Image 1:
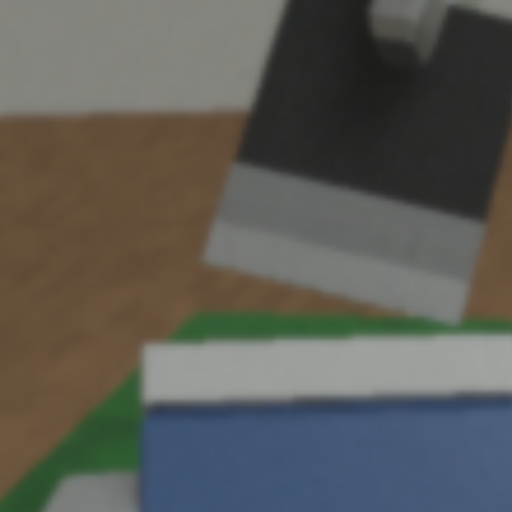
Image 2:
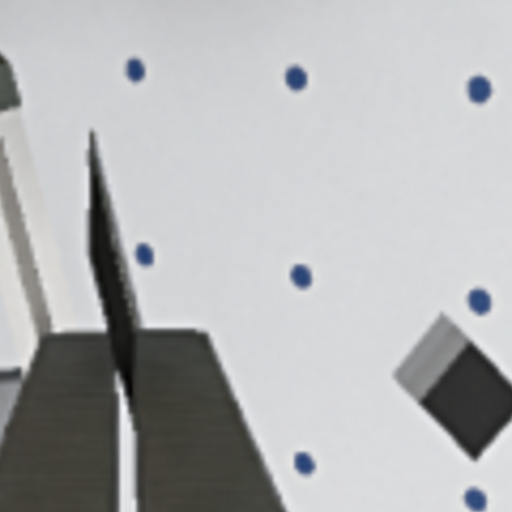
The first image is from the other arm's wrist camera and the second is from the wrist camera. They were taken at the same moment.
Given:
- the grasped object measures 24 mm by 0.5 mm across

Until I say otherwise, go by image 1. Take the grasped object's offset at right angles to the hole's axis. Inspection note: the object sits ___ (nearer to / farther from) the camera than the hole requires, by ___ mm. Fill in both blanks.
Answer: Farther from, 9.7 mm

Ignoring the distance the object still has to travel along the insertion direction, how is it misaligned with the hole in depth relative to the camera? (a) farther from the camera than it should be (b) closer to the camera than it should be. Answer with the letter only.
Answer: a

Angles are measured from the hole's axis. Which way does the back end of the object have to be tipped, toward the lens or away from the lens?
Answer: Away from the lens

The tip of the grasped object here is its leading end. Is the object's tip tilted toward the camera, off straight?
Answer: No.

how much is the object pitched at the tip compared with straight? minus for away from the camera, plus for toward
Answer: -9°

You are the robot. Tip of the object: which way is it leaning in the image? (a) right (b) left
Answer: b

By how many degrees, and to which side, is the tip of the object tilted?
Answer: 17° to the left
